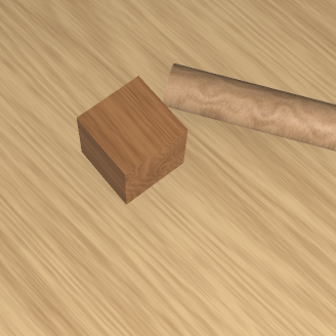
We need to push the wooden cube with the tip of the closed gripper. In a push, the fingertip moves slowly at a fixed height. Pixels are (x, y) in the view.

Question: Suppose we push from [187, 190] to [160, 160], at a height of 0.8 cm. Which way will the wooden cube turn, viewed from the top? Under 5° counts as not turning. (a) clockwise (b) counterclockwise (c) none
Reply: b
